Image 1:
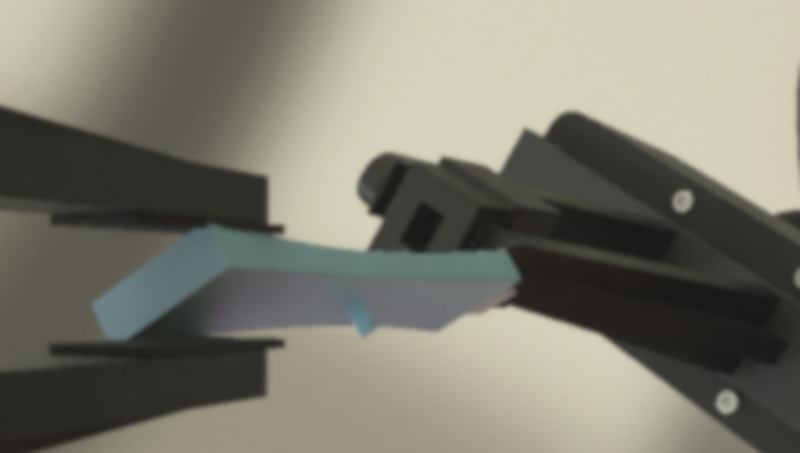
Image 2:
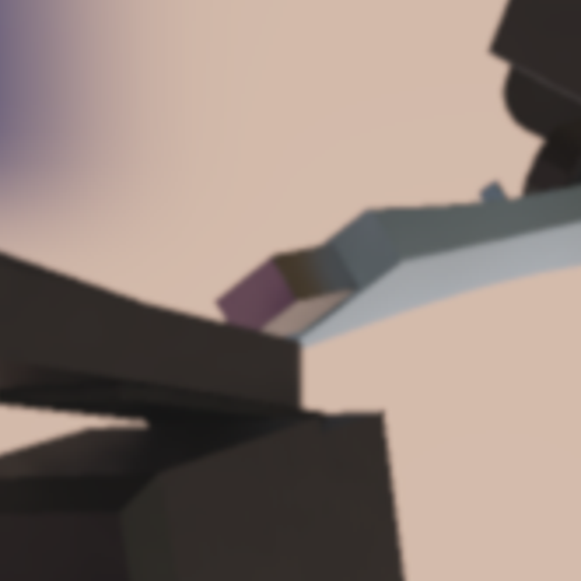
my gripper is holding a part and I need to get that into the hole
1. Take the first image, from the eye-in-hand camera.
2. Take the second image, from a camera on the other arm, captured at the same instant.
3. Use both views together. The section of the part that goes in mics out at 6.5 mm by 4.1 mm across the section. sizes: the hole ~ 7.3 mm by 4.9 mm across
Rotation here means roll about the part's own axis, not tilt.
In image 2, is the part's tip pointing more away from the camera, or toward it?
toward
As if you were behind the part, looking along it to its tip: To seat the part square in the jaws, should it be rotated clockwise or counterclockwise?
clockwise
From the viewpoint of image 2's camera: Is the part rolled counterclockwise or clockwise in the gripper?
clockwise
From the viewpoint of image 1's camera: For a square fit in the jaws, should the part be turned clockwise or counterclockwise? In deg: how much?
clockwise, 31 degrees
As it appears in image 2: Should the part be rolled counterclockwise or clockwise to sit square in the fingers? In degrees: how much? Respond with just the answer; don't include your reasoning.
counterclockwise, 31 degrees
